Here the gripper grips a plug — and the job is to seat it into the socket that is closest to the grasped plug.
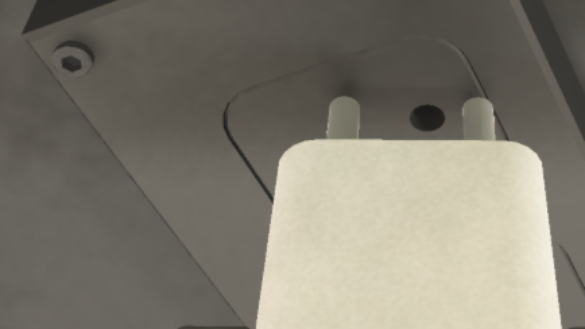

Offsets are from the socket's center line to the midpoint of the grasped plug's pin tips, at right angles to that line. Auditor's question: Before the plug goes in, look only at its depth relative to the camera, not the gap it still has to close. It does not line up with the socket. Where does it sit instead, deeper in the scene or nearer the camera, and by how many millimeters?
Nearer the camera, 7 mm
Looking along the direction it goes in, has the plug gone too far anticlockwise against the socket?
No
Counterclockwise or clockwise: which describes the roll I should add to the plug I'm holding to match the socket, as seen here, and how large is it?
Counterclockwise, 23°.
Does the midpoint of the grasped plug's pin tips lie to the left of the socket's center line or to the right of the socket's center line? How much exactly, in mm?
right, 6 mm
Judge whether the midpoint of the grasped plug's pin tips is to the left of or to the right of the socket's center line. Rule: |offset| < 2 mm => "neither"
right
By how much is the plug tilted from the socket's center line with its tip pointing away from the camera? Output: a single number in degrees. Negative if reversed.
0
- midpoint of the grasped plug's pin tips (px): x=411, y=106
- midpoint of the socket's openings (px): x=367, y=137
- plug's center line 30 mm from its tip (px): x=409, y=269
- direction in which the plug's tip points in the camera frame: [-0.01, -0.55, 0.84]
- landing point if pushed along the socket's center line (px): x=411, y=99
